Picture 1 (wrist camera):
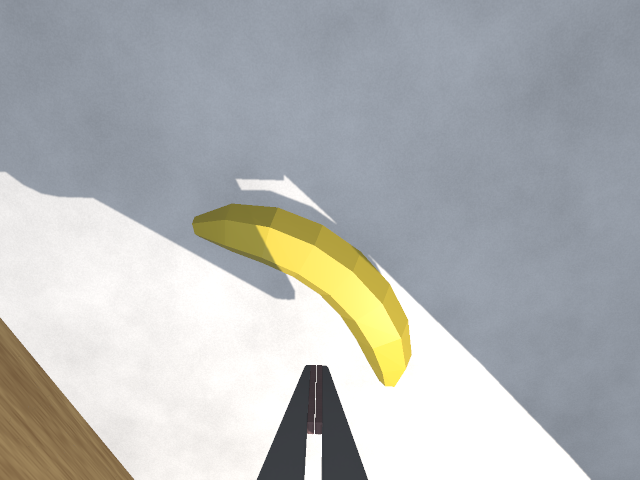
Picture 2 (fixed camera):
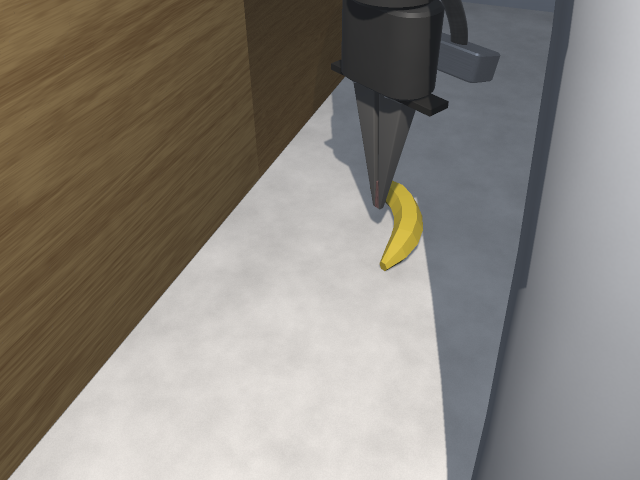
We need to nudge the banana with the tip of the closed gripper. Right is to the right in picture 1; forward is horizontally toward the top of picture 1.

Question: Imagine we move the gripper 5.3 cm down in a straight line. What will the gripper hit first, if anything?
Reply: The table
